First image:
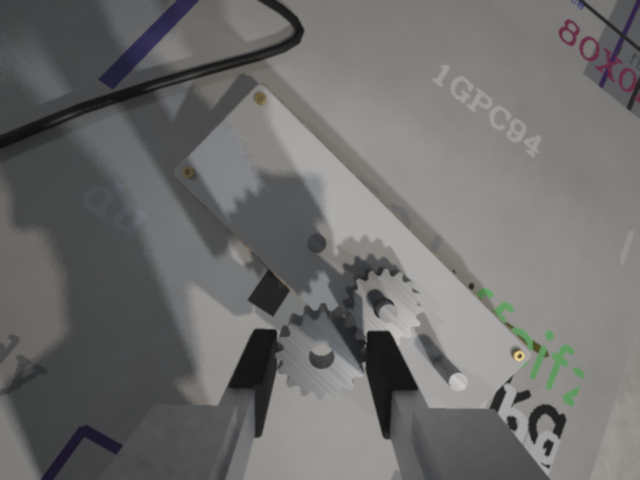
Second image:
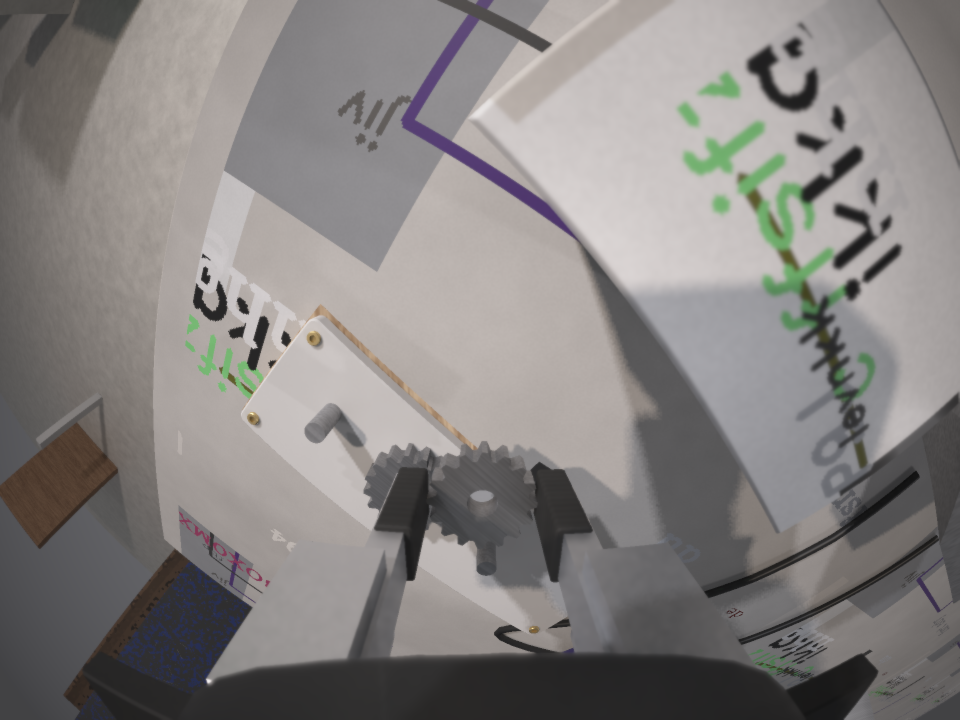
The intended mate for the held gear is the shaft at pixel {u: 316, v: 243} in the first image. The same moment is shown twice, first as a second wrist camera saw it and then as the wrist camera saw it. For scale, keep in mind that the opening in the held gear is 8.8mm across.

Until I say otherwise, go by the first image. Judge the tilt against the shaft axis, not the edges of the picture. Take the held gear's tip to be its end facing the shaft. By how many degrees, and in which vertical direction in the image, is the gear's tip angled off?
6.5° up
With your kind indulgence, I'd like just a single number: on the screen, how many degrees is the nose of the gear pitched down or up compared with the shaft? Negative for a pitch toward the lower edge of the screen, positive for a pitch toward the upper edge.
+6.5°
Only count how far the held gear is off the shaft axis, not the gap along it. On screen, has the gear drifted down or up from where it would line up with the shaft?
Down
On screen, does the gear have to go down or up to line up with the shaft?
Up
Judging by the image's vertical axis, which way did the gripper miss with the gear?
Down
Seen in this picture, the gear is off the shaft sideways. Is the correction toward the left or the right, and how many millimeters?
Toward the left, 1.6 mm
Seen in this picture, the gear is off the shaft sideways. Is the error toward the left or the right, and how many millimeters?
Toward the right, 1.6 mm
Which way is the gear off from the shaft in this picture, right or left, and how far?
Right, 1.6 mm
